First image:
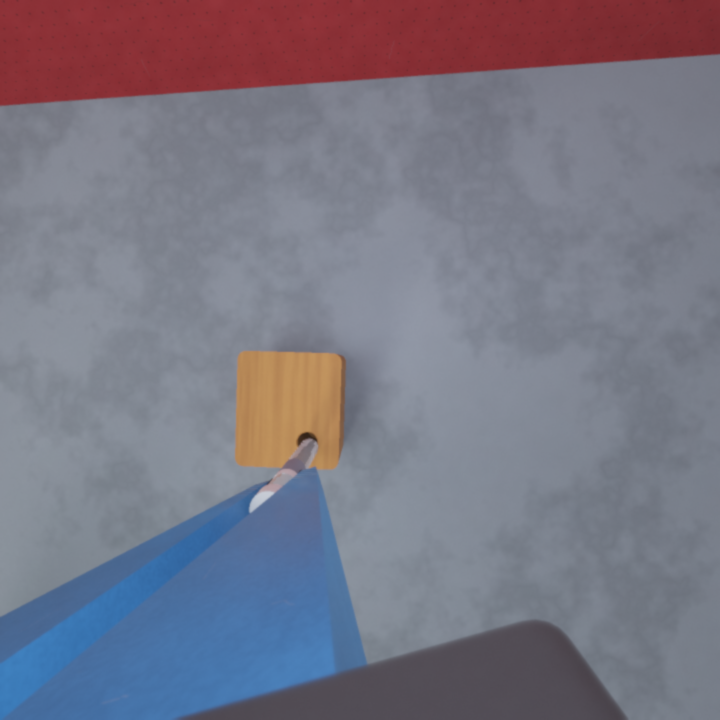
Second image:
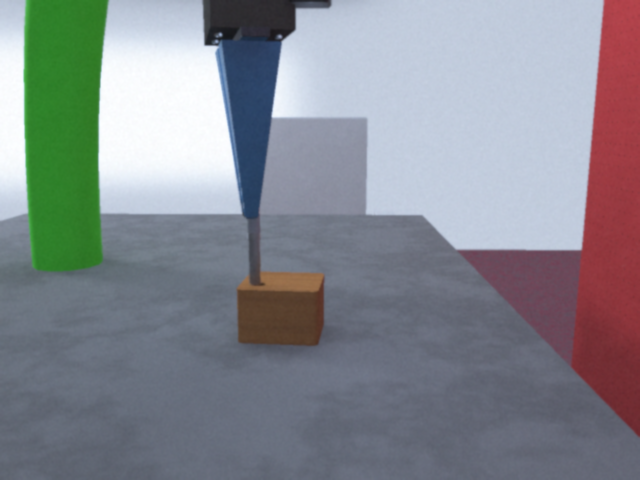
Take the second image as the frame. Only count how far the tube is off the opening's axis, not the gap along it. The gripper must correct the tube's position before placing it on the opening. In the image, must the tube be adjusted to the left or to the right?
To the right
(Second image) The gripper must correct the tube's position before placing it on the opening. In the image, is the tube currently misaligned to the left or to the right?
To the left
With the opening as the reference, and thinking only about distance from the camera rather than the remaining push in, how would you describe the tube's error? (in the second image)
Closer to the camera than the target
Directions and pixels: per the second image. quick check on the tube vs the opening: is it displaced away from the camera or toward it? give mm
toward the camera, 0.8 mm
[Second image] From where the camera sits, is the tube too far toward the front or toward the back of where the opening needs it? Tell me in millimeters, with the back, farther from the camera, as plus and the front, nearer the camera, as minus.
-0.8 mm
